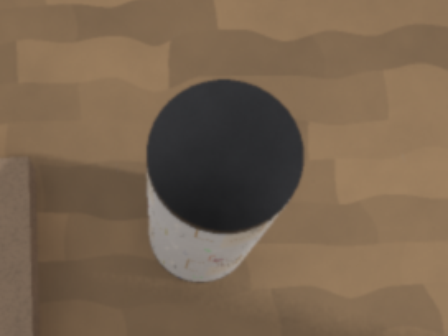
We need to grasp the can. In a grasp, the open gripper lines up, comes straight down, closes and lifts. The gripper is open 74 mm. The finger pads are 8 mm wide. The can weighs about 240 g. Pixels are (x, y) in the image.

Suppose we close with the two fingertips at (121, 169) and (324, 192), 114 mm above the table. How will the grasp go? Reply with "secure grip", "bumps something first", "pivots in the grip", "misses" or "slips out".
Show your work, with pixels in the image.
Way in: clear.
The fingers overlap it by 20 mm from their tips.
Width at the pads: 52 mm
Once gripped, the pads press on it head-on.
Weight: about 240 g
Center of mass: (209, 202), 4 mm horizontally from the middle of where it's gripped
The pads can hold that.
Answer: secure grip
